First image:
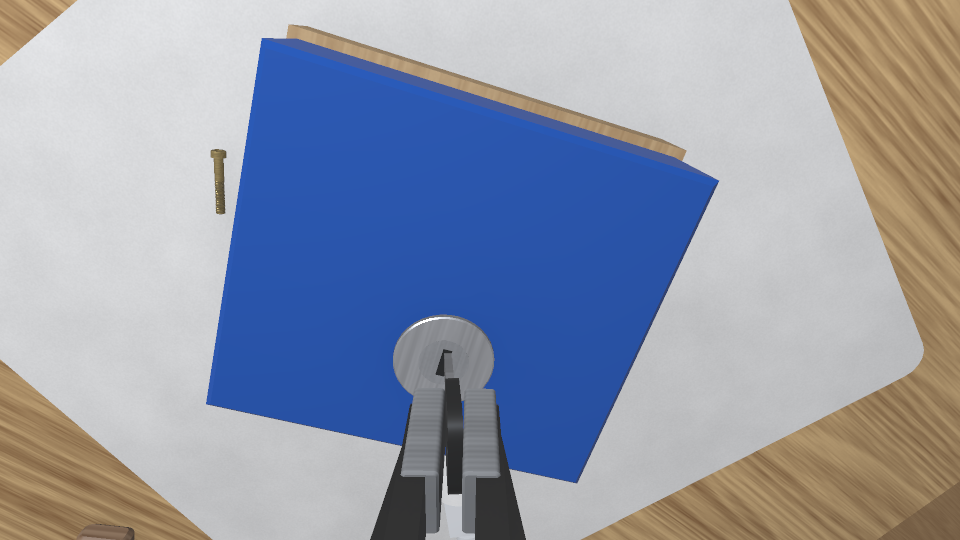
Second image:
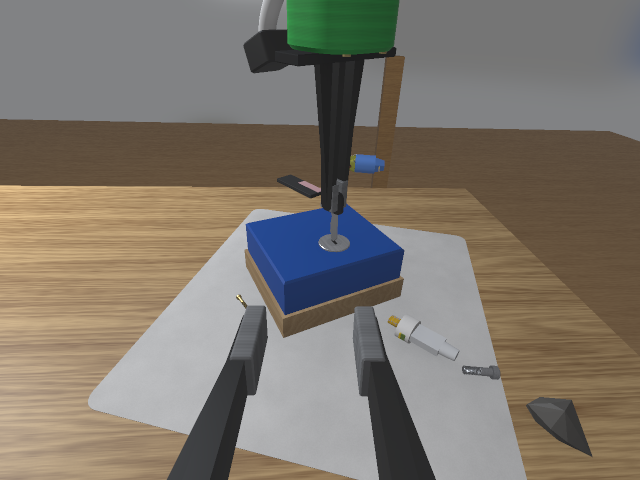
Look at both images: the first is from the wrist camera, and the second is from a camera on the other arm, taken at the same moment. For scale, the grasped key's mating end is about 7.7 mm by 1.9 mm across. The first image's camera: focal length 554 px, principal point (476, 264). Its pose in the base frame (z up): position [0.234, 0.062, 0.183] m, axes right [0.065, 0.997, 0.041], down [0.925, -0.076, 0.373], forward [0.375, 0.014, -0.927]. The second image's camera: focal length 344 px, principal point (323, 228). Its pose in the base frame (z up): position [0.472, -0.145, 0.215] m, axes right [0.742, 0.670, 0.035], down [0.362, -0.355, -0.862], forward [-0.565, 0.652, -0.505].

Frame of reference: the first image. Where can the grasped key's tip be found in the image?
(447, 356)

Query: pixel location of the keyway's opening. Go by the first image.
(443, 362)

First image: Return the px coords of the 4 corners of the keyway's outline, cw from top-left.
(443, 348), (452, 351), (444, 376), (435, 374)

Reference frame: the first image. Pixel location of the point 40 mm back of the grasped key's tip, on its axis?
(454, 447)

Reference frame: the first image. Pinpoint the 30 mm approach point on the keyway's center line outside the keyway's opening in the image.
(441, 436)

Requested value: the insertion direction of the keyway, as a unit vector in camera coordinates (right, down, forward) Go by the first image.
[-0.04, -0.37, 0.93]

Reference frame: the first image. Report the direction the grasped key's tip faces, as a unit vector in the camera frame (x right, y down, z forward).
[-0.08, -0.29, 0.95]

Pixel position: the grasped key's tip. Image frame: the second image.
(333, 240)

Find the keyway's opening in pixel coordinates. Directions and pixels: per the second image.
(334, 241)

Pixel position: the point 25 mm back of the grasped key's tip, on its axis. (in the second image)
(334, 213)

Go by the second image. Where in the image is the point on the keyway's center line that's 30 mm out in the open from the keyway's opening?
(336, 211)

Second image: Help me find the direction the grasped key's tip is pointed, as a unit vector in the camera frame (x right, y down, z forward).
[-0.01, 0.91, 0.42]

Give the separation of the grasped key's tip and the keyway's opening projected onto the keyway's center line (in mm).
0 mm

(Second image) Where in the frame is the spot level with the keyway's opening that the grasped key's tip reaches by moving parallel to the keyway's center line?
(333, 240)

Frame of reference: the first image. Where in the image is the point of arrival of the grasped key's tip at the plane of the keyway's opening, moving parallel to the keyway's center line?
(447, 356)

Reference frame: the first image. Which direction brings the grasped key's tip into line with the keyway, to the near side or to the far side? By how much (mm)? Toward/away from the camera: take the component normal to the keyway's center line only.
far side, 2 mm

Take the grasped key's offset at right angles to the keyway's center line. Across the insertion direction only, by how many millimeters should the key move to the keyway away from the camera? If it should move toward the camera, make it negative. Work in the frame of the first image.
+2 mm

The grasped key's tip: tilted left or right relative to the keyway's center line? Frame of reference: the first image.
left

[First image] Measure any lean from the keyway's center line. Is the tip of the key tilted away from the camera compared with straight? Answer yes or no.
yes

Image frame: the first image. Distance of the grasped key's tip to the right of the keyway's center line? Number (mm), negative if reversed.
1

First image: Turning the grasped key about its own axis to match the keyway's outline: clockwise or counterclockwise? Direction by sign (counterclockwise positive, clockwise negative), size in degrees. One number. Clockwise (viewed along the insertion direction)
-16

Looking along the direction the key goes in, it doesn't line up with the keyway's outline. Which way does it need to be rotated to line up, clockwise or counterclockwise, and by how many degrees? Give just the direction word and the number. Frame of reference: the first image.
clockwise 16

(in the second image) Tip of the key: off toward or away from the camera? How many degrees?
Toward, 5°

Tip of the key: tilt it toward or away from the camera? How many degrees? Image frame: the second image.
Away, 5°
